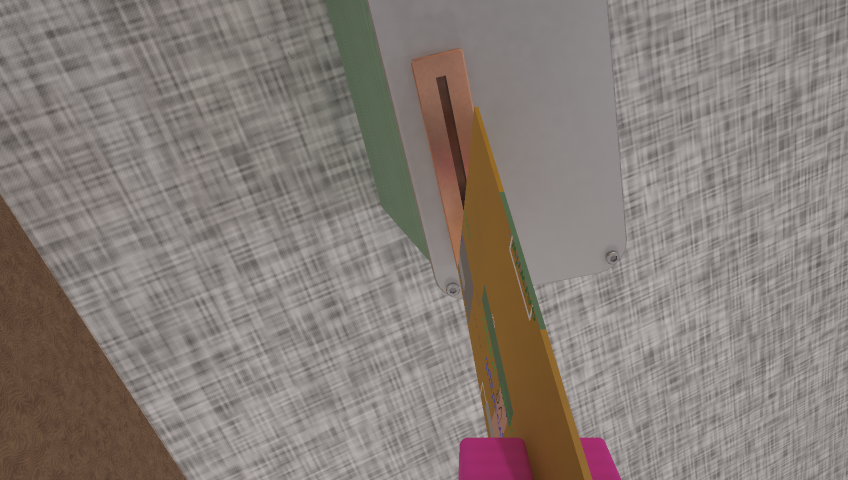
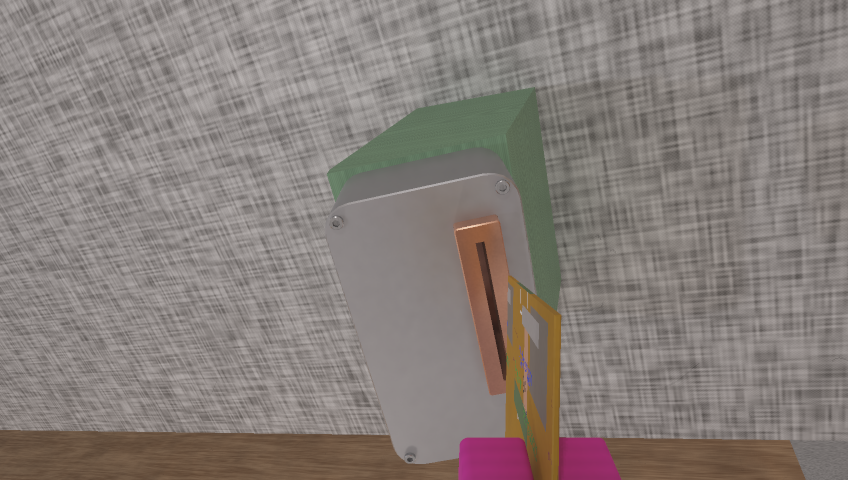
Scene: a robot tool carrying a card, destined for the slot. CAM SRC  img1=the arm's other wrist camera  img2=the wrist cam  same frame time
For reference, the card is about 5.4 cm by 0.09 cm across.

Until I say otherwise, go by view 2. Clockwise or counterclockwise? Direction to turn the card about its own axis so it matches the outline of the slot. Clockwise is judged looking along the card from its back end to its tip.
Counterclockwise
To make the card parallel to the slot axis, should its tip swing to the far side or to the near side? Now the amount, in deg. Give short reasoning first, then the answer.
If it were straight, the card would be seen about 38° from end-on
It's seen about 14° from end-on
Its back end leans 38 - 14 = 24° to the near side, so its tip points to the far side
=> 24° to the near side
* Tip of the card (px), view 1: [466, 199]
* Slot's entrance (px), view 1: [459, 169]
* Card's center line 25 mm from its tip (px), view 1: [483, 275]
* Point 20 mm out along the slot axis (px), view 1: [464, 189]
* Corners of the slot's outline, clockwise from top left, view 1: [435, 77], [445, 75], [480, 250], [472, 252]
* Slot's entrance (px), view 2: [494, 315]
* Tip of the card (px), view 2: [507, 367]
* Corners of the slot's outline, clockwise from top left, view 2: [475, 243], [484, 241], [511, 379], [503, 380]
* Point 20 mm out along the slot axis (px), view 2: [502, 349]
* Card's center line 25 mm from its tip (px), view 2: [514, 392]
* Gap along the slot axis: 29.4 mm
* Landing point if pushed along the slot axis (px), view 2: [495, 315]
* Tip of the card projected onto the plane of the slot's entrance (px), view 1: [459, 169]
